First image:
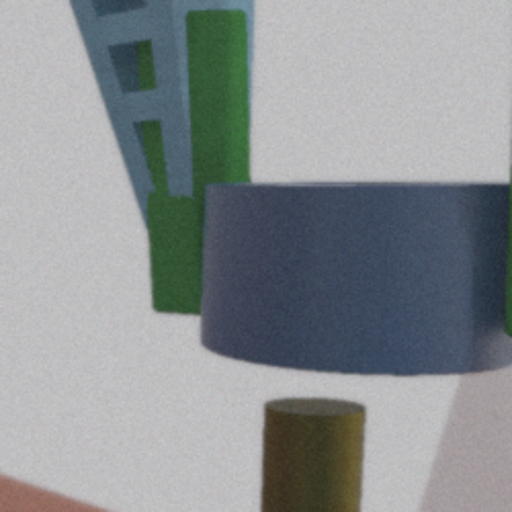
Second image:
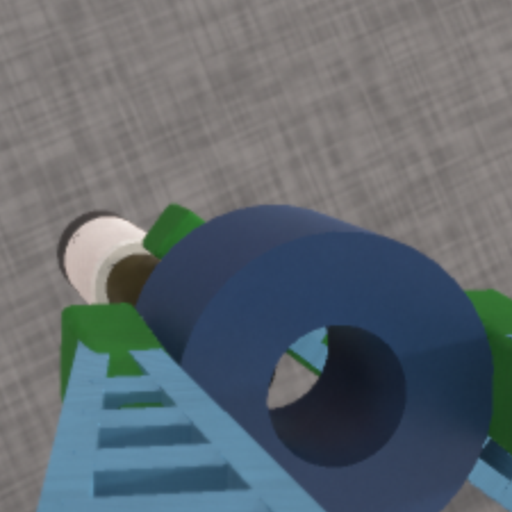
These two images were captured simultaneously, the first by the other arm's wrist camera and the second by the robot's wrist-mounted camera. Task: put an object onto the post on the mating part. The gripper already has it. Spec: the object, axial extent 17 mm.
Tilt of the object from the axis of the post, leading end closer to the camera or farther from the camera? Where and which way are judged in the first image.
farther
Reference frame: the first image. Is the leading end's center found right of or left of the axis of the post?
right
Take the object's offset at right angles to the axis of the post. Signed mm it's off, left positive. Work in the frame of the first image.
-3.6 mm
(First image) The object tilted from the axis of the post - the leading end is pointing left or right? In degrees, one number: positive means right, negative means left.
-1.4
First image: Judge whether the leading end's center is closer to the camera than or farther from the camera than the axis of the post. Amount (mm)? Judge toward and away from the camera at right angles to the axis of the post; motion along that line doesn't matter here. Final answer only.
2.4 mm farther
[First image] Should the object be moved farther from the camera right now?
No
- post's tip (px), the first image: [314, 405]
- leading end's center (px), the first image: [353, 347]
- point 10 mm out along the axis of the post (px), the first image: [318, 311]
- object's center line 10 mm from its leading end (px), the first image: [360, 252]
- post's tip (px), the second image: [232, 366]
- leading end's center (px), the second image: [267, 347]
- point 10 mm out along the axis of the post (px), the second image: [262, 392]
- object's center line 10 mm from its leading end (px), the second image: [306, 374]
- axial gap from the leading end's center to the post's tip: 6.0 mm
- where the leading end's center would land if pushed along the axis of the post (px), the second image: [249, 333]
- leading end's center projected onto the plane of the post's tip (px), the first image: [350, 403]
